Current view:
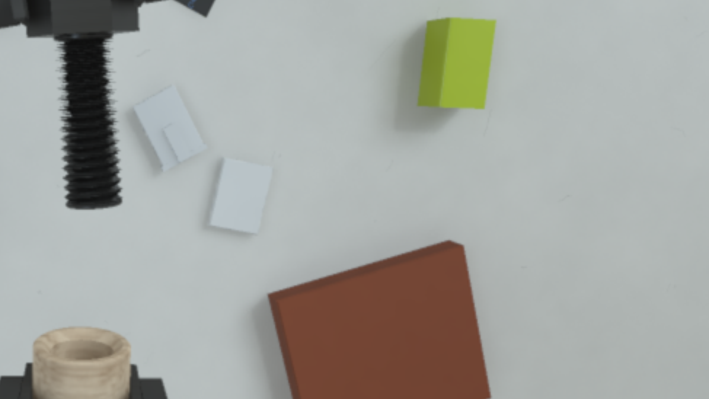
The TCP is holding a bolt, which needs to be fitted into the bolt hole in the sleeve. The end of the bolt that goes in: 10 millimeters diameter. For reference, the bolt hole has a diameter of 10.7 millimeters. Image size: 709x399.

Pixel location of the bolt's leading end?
(94, 205)
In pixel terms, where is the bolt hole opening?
(82, 343)
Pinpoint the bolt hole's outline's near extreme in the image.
(81, 355)
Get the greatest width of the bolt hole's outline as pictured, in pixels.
64
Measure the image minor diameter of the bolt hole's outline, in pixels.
24
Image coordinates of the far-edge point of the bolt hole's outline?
(82, 331)
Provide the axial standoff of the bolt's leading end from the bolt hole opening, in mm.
22
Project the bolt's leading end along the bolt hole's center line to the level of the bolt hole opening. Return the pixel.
(91, 327)
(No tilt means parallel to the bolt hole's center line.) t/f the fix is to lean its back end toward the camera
true
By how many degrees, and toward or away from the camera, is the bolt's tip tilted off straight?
4 degrees, toward the camera.
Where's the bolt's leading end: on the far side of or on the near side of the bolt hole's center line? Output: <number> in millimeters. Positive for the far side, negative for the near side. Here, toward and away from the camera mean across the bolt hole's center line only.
+7
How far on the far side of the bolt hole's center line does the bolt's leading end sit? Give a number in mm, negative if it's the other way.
+7
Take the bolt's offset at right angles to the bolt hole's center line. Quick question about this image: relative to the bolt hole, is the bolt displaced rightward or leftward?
It's displaced rightward.
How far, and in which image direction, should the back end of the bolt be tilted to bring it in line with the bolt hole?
5° to the right
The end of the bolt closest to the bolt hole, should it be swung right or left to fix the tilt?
It should be swung left.
